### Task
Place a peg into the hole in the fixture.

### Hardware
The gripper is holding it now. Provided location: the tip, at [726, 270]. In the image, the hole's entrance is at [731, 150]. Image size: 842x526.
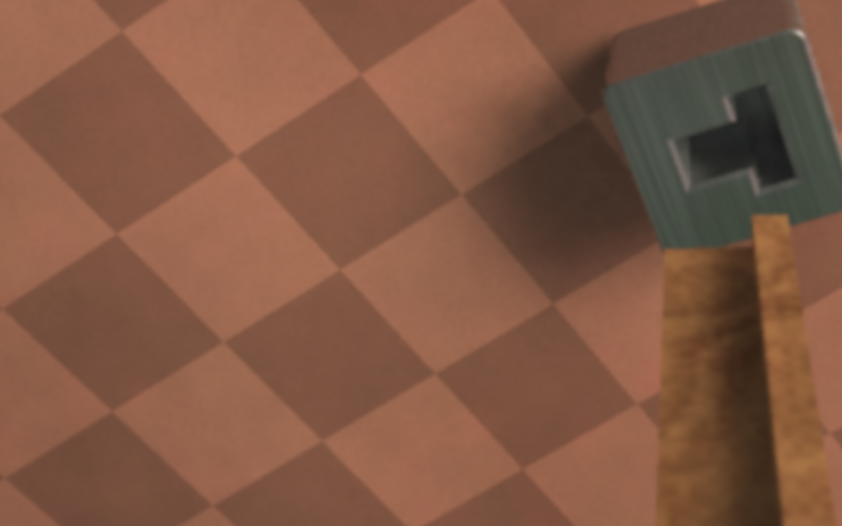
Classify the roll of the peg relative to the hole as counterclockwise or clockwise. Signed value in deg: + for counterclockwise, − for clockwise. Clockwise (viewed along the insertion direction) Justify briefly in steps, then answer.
Across its tip, its midline runs from [665, 271] to [786, 268]
Matched to the hole, that would run from [668, 287] to [784, 253]
So it's rolled about 17° clockwise
=> -17
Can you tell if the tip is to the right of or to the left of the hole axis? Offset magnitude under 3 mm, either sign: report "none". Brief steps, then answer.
Tip at [726, 270], hole at [731, 150]
Gap along the axis ≈ 44.1 mm
Pushed straight in, it lands at [717, 114]
Its miss has a component of 11.8 px left
Scale that way ≈ 6.94 px/mm
Offset = 11.8 / 6.94 = 1.7 mm
=> none
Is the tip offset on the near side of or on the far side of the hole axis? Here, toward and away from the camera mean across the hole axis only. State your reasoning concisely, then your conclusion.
Tip at [726, 270], hole at [731, 150]
Gap along the axis ≈ 44.1 mm
Pushed straight in, it lands at [717, 114]
Its miss has a component of 37.0 px to the near side
Scale that way ≈ 6.34 px/mm
Offset = 37.0 / 6.34 = 5.8 mm
=> Near side
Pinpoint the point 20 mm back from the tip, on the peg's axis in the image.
[732, 376]
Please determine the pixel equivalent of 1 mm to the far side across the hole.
6.3
